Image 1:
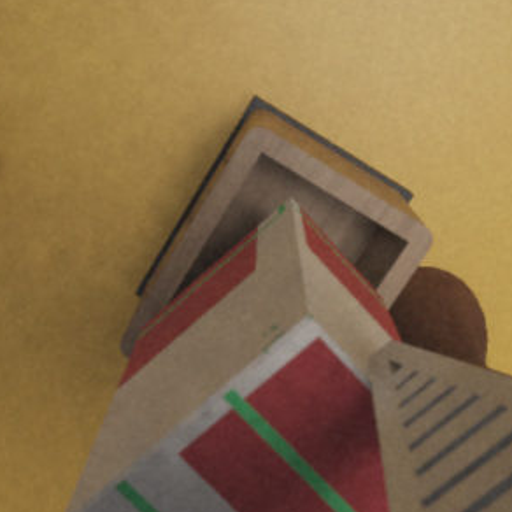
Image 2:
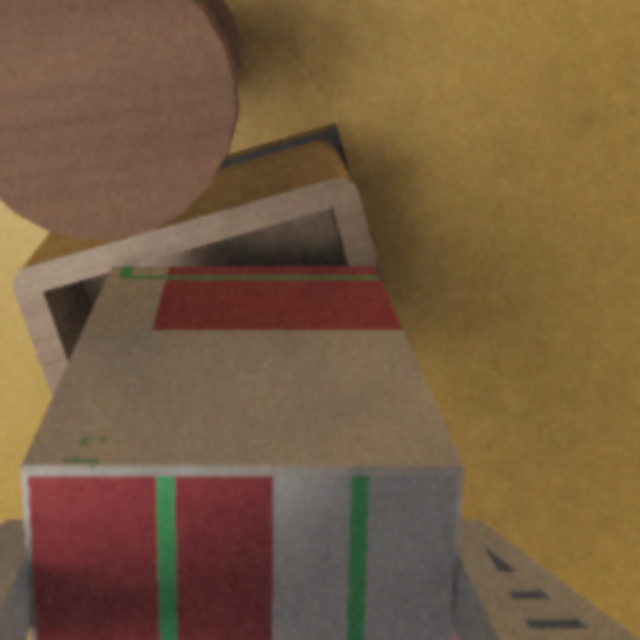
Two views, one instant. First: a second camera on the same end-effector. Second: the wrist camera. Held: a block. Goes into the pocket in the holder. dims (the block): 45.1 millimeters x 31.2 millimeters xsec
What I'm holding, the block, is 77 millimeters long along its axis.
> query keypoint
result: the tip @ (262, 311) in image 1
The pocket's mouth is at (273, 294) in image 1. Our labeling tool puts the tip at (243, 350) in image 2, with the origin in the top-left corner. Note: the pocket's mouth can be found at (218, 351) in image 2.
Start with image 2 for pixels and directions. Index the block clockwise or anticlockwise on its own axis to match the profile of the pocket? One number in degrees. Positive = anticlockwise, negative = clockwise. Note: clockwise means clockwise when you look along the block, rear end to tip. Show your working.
Across its tip, its midline runs from (120, 350) to (366, 350)
Matched to the pocket, that would run from (126, 383) to (362, 316)
So it's rolled about 16° clockwise
=> 16
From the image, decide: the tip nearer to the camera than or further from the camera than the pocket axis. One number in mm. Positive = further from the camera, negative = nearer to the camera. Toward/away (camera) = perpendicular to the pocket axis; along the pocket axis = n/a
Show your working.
Image 2: tip at (243, 350), pocket at (218, 351)
Image 1: tip at (262, 311), pocket at (273, 294)
Let g be the gap along the axis, d the offset away from image 2's camera, and s the offset to the right in image 2
s ≈ 4.4 mm
In image 2 it looks -0.6 mm out along the axis: 0.35 g + 0.94 d - 0.03 s = -0.6
In image 1 it looks 3.8 mm out along the axis: 0.32 g - 0.75 d + 0.58 s = 3.8
Solving: g = 1.5 mm, d = -1.0 mm
=> -1.0
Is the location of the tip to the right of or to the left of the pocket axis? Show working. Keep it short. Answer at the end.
Tip at (243, 350), pocket at (218, 351)
Gap along the axis ≈ 1.5 mm
Pushed straight in, it lands at (243, 347)
Its miss has a component of 24.5 px to the right
Scale that way ≈ 5.62 px/mm
Offset = 24.5 / 5.62 = 4.4 mm
=> right
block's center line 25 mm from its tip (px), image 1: (261, 354)
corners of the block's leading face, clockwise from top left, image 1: (148, 325), (290, 201), (377, 296), (235, 413)
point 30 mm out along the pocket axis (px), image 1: (275, 343)
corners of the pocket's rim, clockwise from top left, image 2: (42, 291), (333, 207), (389, 410), (112, 486)
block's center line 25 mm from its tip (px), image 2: (243, 407)
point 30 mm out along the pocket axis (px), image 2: (213, 422)
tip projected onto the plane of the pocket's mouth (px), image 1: (262, 308)
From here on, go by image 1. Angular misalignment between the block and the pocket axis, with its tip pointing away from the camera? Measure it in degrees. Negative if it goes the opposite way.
0
